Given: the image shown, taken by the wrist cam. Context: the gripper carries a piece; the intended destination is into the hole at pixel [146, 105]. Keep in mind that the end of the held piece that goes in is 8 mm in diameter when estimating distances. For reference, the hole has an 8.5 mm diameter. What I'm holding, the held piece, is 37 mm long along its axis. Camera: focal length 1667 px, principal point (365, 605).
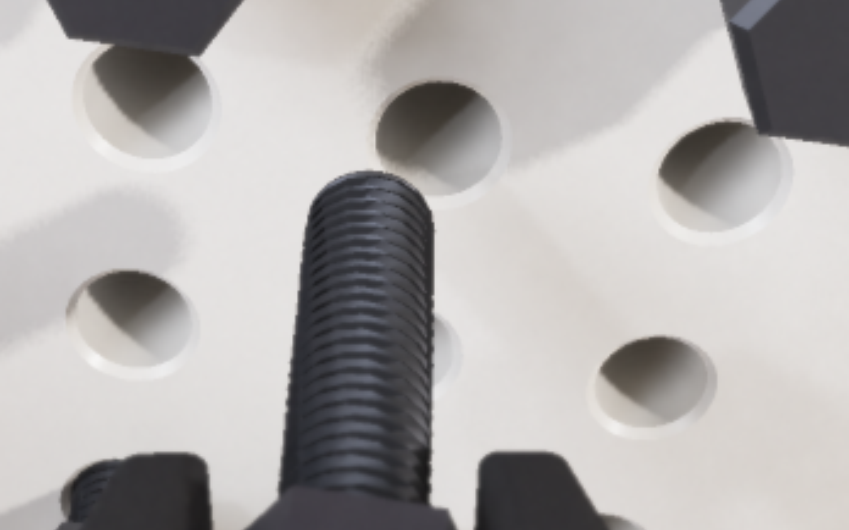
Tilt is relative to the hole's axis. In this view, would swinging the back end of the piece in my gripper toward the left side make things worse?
Yes

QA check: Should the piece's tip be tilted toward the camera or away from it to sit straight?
The tip should be tilted 2° away from the camera.

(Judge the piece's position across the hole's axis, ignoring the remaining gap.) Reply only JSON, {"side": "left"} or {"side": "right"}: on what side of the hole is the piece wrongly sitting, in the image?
{"side": "right"}
